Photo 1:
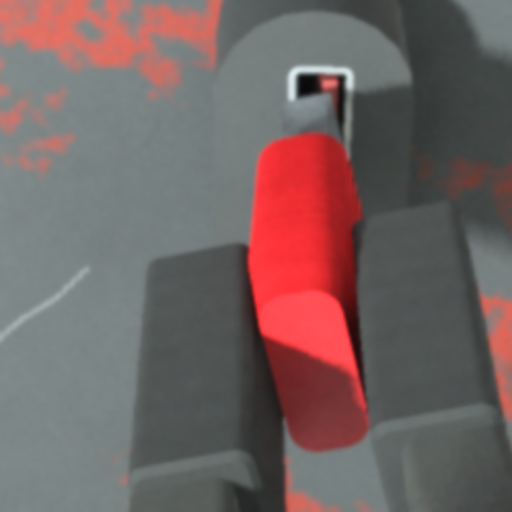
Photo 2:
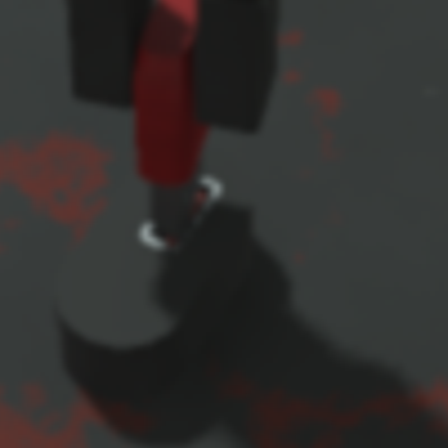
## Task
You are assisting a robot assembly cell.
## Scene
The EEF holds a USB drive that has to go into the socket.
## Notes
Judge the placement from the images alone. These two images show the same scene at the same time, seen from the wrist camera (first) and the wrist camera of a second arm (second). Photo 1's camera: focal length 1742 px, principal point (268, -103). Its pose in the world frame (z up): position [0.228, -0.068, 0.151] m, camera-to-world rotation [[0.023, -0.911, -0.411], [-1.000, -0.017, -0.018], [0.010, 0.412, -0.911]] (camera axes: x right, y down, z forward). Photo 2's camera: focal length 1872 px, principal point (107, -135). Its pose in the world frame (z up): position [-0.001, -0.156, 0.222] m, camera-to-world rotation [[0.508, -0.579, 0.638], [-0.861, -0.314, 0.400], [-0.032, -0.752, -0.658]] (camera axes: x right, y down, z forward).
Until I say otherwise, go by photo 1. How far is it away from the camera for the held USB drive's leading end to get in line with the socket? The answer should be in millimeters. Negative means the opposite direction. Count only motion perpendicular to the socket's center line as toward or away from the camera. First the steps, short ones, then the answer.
Photo 1: tip at (320, 154), socket at (319, 130)
Photo 2: tip at (177, 205), socket at (181, 211)
Let g be the gap along the axis, d the offset away from photo 1's camera, and s the offset to the right in photo 1
s ≈ -0.1 mm
In photo 1 it looks 2.2 mm out along the axis: 0.53 g + 0.85 d = 2.2
In photo 2 it looks 0.8 mm out along the axis: 0.62 g - 0.72 d - 0.32 s = 0.8
Solving: g = 2.5 mm, d = 1.1 mm
Final answer: -1.1
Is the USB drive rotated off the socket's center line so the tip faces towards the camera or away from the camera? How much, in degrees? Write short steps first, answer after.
If it were straight, the USB drive would be seen about 33° from end-on
It's seen about 28° from end-on
Its tail end leans 33 - 28 = 5° towards the camera, so its tip points away from the camera
Final answer: Away, 5 degrees
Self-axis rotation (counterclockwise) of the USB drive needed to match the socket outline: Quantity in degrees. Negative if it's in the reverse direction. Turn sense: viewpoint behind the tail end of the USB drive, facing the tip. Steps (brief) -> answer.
Across its tip, its midline runs from (296, 158) to (344, 149)
Matched to the socket, that would run from (295, 153) to (344, 155)
So it's rolled about 14° counterclockwise
Final answer: -14
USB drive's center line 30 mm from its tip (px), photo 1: (315, 344)
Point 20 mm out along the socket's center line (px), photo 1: (327, 260)
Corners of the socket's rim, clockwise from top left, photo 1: (295, 72), (347, 72), (341, 186), (291, 185)
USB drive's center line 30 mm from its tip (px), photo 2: (174, 41)
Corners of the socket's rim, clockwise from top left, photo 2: (187, 175), (216, 187), (174, 249), (144, 235)
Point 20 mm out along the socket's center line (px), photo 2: (180, 116)
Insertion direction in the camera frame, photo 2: [0.03, 0.75, 0.66]
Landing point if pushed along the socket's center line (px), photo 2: (177, 216)
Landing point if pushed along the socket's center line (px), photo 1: (319, 139)
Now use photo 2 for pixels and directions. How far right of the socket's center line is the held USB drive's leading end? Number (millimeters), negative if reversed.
-0.5
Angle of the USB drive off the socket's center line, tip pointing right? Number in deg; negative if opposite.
0
